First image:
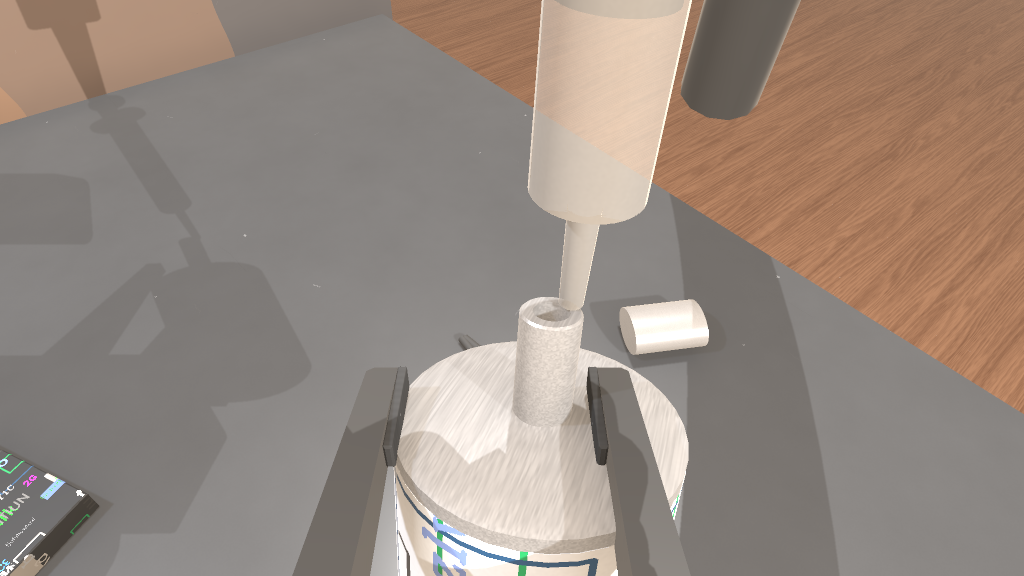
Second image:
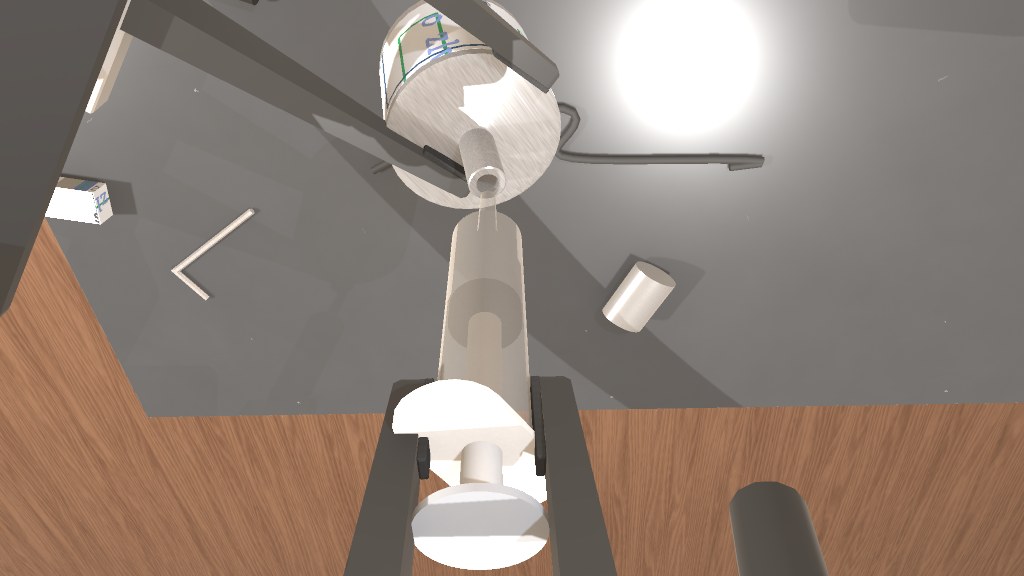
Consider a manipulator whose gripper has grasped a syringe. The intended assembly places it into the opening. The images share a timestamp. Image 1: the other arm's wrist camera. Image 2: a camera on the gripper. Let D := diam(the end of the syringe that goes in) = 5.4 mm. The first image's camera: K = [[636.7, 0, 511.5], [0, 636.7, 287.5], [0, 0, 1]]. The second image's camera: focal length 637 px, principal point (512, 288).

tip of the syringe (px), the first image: (571, 301)
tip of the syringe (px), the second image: (488, 197)
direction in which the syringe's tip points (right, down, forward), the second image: [-0.02, -0.61, 0.80]
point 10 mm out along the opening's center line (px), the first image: (557, 258)
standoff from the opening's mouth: 1 mm
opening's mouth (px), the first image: (551, 311)

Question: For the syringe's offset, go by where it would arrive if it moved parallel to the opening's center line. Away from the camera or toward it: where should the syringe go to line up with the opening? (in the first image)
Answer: Toward it

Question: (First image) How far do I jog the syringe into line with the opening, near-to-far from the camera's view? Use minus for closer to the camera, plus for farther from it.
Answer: -3 mm

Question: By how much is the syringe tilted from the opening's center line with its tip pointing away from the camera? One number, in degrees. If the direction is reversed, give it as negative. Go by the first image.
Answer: 12.5

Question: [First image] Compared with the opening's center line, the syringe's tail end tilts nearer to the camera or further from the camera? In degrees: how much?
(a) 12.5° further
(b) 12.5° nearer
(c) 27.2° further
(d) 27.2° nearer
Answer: b
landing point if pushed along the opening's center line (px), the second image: (487, 196)
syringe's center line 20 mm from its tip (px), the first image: (585, 204)
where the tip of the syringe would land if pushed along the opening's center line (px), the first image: (570, 304)
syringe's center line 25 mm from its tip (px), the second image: (486, 245)
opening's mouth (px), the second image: (487, 183)
